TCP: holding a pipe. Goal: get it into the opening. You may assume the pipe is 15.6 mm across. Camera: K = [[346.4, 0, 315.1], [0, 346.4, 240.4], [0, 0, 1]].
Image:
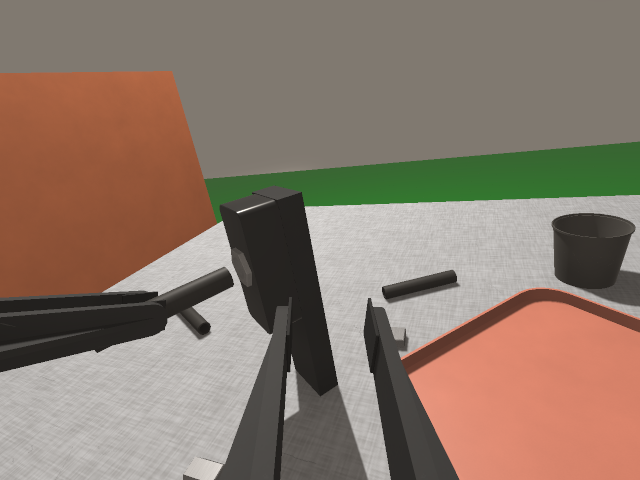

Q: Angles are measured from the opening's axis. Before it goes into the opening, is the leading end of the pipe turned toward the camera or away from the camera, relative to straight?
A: away

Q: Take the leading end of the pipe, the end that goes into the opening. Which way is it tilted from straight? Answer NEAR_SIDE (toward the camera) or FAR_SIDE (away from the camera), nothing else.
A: FAR_SIDE

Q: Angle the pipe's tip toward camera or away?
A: toward

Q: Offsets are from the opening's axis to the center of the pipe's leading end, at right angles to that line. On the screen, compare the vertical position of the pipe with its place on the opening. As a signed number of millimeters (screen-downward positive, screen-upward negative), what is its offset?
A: +2.7 mm

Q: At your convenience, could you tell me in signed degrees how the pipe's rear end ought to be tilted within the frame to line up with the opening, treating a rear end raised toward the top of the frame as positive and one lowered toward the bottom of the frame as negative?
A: +3°
